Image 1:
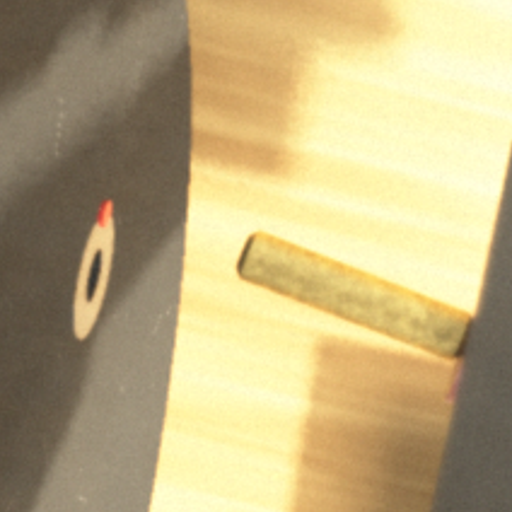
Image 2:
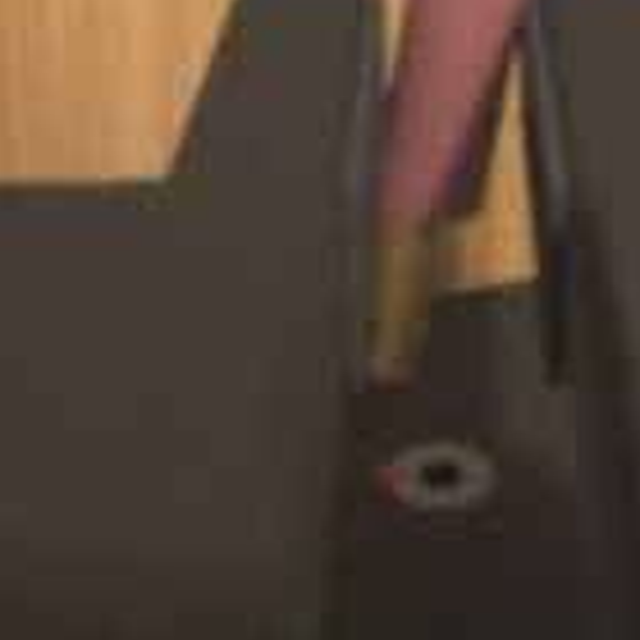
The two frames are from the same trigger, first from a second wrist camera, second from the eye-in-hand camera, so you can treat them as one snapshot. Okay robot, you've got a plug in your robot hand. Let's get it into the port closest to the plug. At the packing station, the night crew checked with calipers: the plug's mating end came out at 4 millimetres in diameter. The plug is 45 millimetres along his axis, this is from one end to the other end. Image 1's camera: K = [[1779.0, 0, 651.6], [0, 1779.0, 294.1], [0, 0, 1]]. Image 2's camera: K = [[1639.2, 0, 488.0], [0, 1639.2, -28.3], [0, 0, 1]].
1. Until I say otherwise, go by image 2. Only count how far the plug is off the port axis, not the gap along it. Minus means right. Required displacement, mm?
-4 mm

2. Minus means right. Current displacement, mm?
4 mm

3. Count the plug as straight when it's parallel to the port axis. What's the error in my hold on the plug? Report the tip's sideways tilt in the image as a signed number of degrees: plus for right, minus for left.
-11°

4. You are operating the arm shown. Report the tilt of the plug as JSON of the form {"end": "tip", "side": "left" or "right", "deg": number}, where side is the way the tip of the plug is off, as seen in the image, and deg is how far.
{"end": "tip", "side": "left", "deg": 11}
